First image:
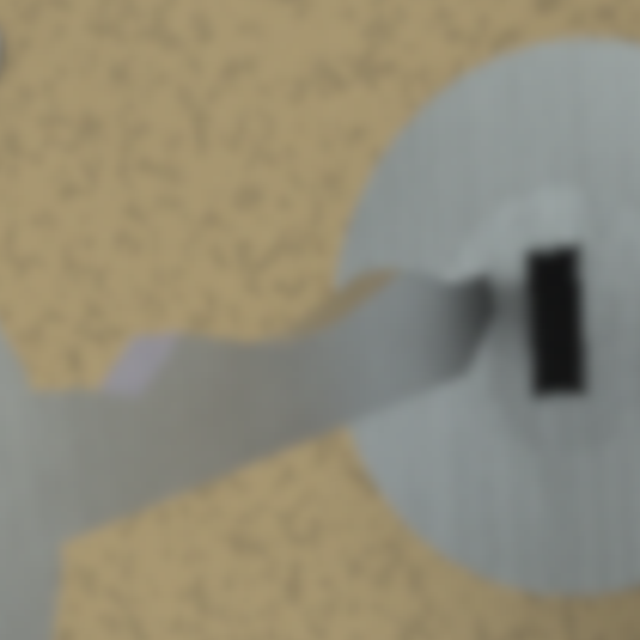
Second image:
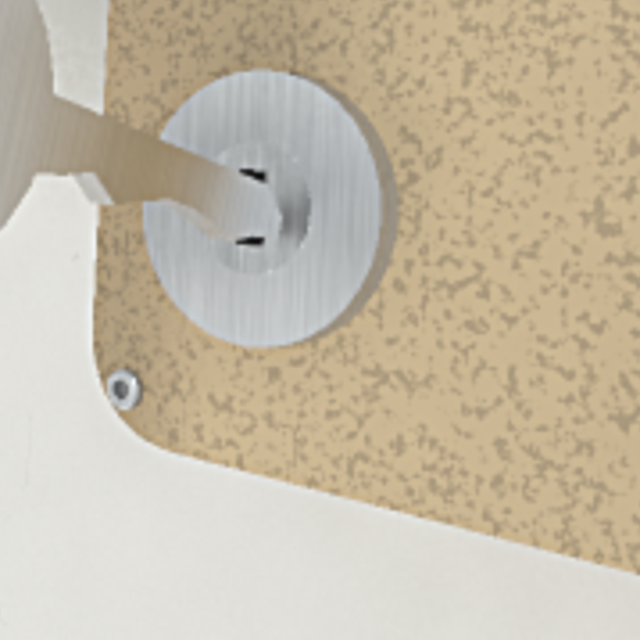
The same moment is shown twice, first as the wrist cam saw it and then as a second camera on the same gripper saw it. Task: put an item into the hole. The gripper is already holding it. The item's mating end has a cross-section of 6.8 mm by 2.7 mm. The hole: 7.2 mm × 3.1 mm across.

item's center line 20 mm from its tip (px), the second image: [130, 173]
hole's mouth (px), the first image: [556, 321]
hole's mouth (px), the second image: [251, 207]
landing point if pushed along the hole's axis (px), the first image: [494, 292]
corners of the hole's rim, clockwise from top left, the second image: [239, 169], [267, 170], [263, 246], [235, 244]
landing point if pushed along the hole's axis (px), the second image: [280, 227]
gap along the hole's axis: 2.1 mm
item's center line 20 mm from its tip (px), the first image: [208, 393]
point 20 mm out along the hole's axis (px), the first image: [289, 332]
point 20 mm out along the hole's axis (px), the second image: [113, 200]
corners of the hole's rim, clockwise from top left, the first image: [523, 249], [582, 241], [590, 394], [532, 399]
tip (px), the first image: [468, 293]
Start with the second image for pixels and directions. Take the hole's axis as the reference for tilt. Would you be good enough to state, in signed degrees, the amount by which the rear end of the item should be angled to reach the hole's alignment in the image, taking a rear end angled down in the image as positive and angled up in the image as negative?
+12°
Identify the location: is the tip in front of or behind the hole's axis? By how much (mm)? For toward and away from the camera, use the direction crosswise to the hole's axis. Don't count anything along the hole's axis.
3.3 mm in front
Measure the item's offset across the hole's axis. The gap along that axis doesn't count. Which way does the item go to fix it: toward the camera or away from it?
Away from the camera, 3.3 mm.
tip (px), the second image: [267, 227]
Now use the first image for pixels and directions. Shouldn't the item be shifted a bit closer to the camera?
Yes
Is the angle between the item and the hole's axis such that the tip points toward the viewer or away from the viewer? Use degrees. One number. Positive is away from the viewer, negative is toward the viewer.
1
